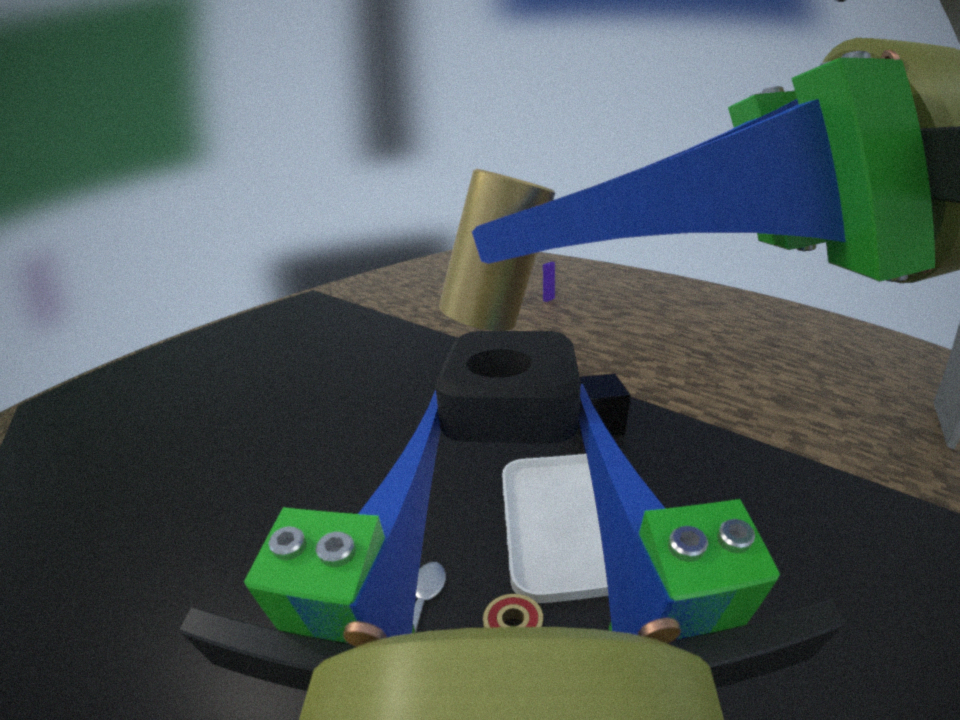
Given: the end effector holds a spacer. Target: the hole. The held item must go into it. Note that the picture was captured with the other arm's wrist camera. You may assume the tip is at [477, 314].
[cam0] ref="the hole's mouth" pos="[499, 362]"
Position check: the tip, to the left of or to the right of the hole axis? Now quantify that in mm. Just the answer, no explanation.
Left, 5 mm
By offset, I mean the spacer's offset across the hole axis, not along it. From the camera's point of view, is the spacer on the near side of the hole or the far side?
The near side.
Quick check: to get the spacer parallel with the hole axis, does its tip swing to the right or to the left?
Right
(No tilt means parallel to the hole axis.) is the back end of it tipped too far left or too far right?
right
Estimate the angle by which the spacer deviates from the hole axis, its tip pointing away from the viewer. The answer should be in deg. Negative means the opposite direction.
0
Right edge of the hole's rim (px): [532, 361]
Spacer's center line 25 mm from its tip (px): [509, 199]
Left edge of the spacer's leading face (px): [439, 305]
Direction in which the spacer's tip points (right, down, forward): [-0.25, 0.88, 0.40]
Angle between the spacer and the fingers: 57°
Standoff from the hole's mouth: 22 mm
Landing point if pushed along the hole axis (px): [482, 404]
